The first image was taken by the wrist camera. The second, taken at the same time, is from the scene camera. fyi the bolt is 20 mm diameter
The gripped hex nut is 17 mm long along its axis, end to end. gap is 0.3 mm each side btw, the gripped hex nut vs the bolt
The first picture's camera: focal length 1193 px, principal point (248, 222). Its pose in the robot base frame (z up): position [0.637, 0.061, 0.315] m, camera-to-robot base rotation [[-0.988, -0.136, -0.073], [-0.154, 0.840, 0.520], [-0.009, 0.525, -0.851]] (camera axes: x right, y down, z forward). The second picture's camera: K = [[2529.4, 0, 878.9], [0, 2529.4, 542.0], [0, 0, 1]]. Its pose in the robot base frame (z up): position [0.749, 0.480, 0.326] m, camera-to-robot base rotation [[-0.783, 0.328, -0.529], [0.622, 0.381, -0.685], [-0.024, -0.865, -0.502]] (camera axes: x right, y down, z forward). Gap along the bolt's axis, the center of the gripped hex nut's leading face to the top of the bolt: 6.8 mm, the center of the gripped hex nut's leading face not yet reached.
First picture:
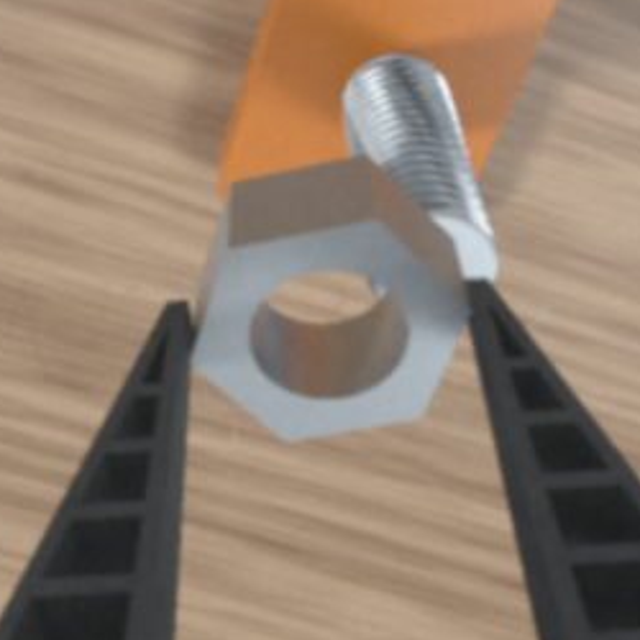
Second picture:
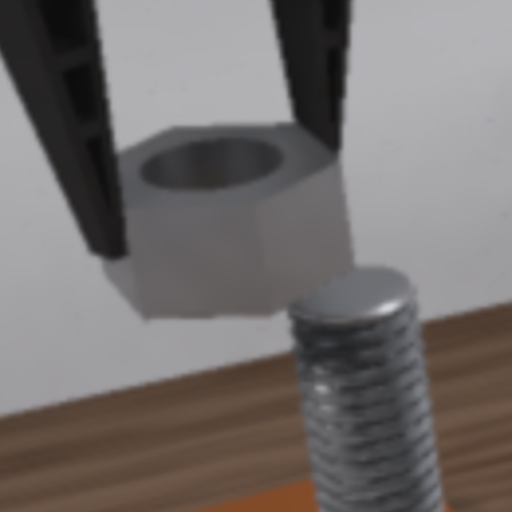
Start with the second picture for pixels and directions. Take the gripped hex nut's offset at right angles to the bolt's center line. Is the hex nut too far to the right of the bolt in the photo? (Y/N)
N
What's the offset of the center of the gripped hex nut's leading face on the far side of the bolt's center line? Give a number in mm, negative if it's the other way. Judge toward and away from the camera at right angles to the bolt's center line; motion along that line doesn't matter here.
-4.2
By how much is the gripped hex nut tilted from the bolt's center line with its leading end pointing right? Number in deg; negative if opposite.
0
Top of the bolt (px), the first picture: (431, 270)
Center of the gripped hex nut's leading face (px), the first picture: (322, 264)
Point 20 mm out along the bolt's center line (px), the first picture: (450, 354)
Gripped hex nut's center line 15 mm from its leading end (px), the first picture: (328, 328)
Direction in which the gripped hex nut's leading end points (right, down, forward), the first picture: [0.01, -0.52, 0.85]
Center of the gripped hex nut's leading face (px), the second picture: (230, 272)
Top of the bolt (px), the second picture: (350, 289)
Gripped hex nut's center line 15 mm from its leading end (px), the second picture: (214, 177)
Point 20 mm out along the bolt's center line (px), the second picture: (332, 165)
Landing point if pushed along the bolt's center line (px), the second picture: (237, 314)
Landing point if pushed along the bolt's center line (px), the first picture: (320, 238)
